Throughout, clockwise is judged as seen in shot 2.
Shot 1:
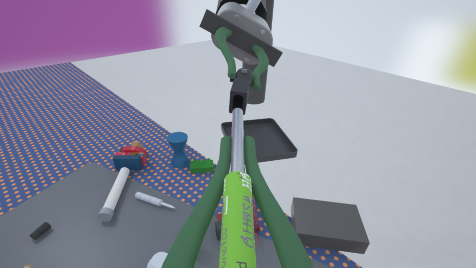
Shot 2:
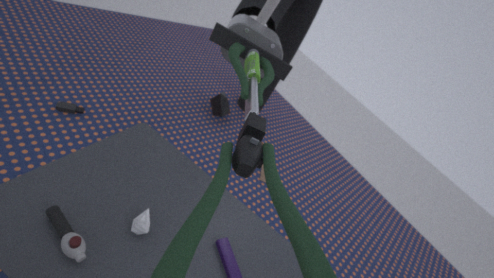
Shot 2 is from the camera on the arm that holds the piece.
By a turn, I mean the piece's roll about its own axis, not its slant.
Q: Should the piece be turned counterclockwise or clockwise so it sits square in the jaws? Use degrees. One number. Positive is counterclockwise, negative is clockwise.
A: +23
